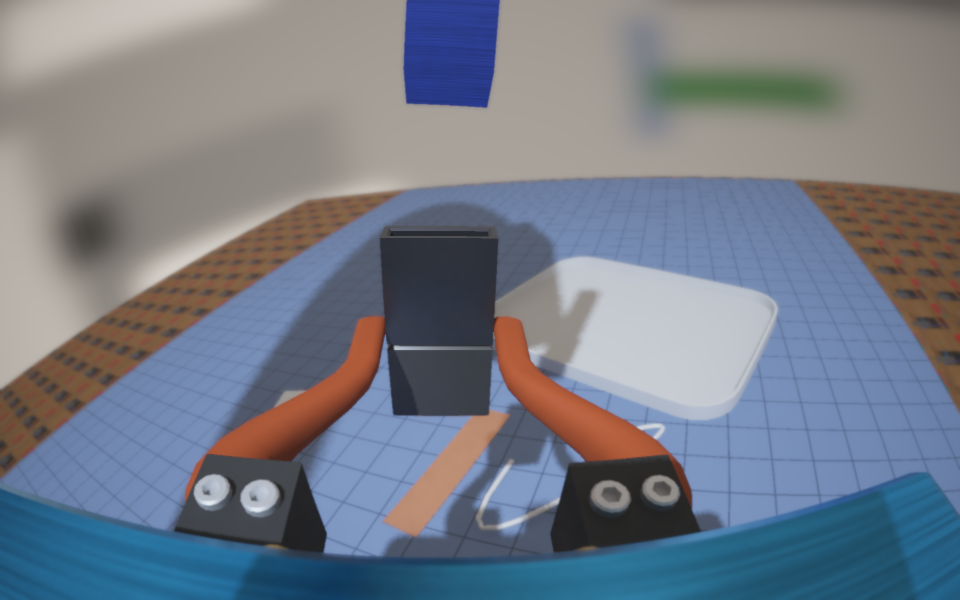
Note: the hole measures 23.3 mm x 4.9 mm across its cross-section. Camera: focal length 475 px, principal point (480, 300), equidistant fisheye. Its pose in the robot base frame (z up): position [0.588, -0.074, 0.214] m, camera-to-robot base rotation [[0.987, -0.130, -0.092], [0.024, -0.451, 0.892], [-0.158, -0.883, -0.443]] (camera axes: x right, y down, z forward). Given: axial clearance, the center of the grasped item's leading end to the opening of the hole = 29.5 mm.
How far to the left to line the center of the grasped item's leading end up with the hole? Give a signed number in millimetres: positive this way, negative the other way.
1

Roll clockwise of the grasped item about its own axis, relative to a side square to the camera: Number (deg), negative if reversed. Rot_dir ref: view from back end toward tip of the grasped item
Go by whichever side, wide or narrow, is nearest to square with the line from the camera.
4

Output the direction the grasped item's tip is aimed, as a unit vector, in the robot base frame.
[-0.23, 0.06, -0.97]

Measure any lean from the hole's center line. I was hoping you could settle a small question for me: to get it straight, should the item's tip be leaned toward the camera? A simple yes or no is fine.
Yes

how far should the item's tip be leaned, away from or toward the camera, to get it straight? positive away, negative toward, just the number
-4°

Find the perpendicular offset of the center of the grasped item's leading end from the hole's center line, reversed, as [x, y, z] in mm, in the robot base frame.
[-1.3, -0.3, 0.3]

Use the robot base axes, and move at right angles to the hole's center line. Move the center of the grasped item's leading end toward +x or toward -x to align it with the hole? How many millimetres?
-x, 1 mm

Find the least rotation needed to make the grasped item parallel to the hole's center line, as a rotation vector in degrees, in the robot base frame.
[-3, -2, 1]

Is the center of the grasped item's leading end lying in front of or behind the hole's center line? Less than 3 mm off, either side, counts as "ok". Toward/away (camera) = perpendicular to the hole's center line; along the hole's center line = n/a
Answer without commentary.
ok

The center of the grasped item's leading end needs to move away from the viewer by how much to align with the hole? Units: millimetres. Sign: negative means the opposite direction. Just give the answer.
0

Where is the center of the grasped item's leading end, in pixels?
(446, 105)

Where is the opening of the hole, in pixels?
(439, 231)

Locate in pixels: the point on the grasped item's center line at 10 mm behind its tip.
(449, 60)

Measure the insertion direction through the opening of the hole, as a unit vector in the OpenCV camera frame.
[-0.03, 0.89, 0.45]

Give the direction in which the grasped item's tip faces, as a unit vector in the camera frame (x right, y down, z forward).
[-0.07, 0.86, 0.50]

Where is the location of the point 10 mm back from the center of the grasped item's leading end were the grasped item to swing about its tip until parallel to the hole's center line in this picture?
(447, 60)

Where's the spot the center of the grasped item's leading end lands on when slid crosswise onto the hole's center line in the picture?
(440, 105)

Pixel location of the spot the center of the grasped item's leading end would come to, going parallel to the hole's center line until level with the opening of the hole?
(445, 231)
